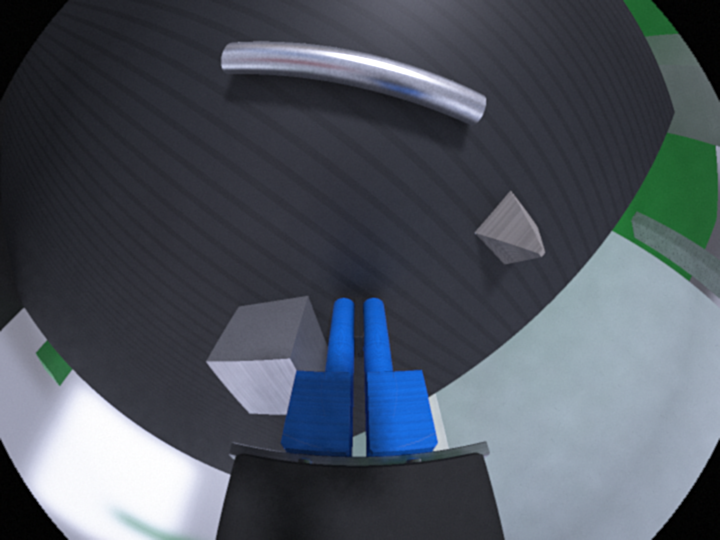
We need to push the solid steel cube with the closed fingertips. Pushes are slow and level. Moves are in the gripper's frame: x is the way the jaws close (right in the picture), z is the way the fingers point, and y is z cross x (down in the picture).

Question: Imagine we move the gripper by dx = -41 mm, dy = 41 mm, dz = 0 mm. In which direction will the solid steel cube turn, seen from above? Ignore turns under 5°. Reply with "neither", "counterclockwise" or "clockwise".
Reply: clockwise
